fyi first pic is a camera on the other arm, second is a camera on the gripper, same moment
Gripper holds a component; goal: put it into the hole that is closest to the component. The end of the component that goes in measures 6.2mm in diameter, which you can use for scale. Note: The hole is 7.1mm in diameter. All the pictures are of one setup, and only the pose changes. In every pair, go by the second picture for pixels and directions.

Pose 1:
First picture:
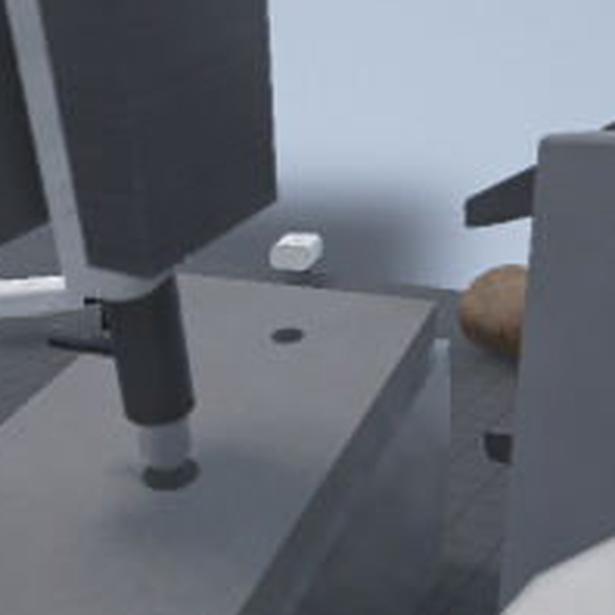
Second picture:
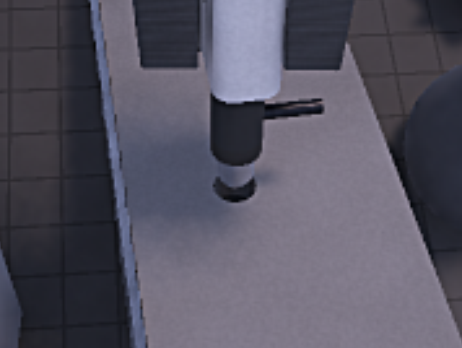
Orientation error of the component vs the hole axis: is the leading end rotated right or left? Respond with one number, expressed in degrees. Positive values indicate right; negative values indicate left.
0
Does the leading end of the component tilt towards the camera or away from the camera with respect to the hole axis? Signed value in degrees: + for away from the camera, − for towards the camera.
0
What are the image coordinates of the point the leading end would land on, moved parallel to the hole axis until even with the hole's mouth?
[234, 185]

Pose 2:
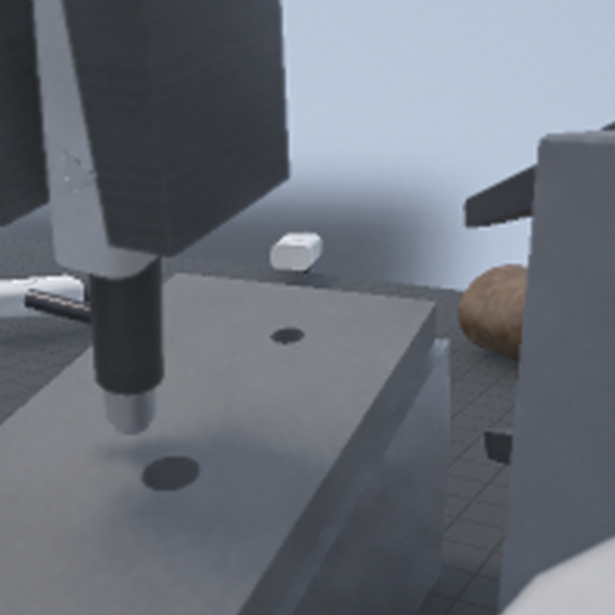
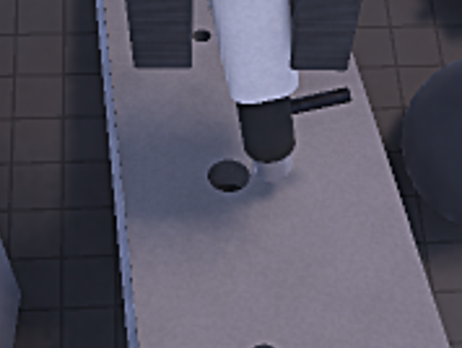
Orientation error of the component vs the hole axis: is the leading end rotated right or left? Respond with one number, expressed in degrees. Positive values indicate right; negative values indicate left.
9
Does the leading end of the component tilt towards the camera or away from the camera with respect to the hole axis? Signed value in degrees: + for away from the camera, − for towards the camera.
1
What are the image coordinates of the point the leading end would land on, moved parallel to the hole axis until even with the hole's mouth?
[272, 186]

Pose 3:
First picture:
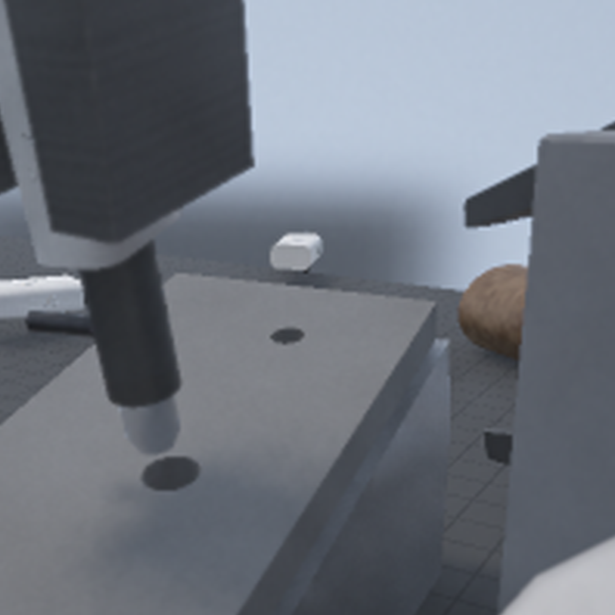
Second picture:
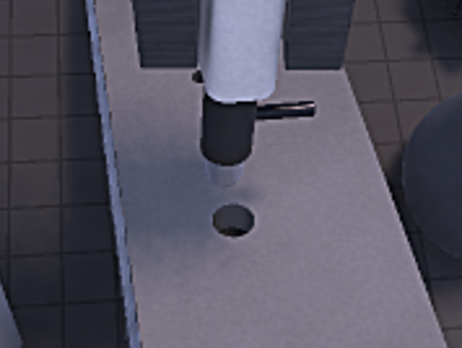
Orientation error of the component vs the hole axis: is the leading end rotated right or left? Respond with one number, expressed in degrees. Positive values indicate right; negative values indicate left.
-3
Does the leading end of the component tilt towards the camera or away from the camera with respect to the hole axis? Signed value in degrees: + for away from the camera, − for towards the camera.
0
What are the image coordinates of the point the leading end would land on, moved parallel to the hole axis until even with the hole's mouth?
[222, 204]

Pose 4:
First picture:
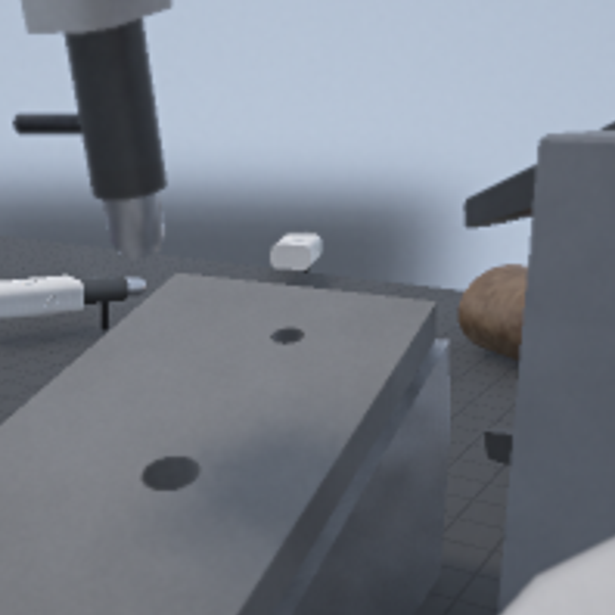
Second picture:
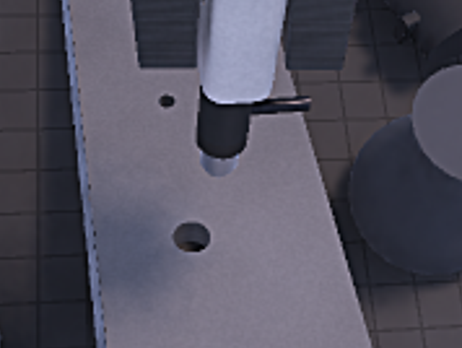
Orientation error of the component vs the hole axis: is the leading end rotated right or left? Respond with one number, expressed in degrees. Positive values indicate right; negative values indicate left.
-2
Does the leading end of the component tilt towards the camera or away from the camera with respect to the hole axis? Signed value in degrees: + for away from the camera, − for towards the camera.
2
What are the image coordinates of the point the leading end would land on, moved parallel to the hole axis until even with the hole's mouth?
[212, 258]
